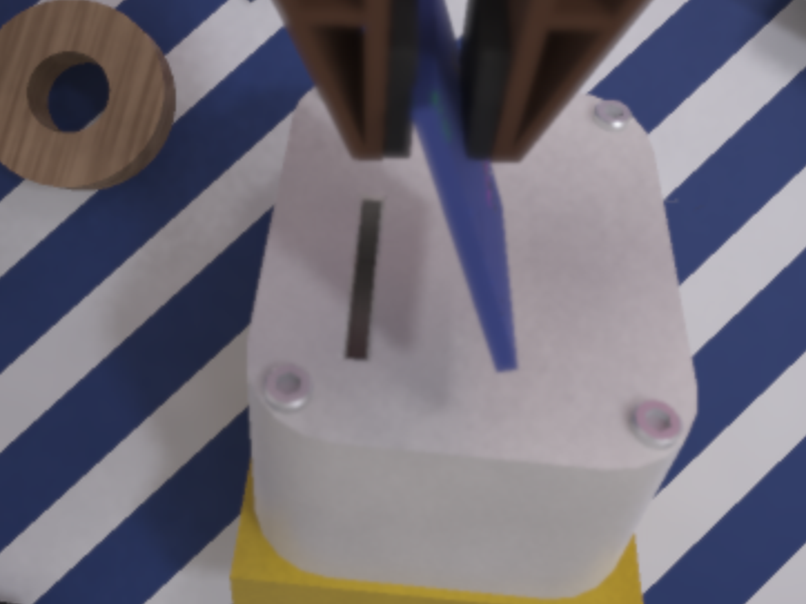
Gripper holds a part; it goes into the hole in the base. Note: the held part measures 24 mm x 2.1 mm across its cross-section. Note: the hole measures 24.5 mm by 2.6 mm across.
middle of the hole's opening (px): (364, 271)
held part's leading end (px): (500, 282)
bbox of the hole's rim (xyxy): [343, 196, 382, 358]
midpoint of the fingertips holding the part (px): (435, 108)
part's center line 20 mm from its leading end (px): (455, 135)
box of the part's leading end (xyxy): [484, 206, 518, 374]
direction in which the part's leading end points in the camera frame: [0.28, 0.77, 0.58]
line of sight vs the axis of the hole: 38.3 degrees
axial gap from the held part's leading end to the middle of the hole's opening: 12 mm
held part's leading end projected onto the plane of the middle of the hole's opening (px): (484, 349)
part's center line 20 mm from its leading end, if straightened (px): (532, 147)
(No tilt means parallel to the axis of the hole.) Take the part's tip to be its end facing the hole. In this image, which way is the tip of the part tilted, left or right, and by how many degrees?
Right, 20.6 degrees
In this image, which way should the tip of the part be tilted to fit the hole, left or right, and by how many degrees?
Left, 20.6 degrees
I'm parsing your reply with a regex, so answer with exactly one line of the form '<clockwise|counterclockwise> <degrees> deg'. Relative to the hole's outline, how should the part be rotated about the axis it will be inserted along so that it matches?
clockwise 2.8 deg
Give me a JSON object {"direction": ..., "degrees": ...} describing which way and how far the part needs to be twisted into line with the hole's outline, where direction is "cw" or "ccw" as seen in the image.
{"direction": "cw", "degrees": 2.8}
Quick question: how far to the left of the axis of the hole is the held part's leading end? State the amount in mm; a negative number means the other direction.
-15
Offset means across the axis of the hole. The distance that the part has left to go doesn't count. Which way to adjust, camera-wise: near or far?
Far.
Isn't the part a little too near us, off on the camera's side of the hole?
Yes
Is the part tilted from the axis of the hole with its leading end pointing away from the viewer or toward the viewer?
toward
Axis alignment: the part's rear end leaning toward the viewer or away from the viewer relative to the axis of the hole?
away
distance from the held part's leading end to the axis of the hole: 17 mm
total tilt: 21.0 degrees
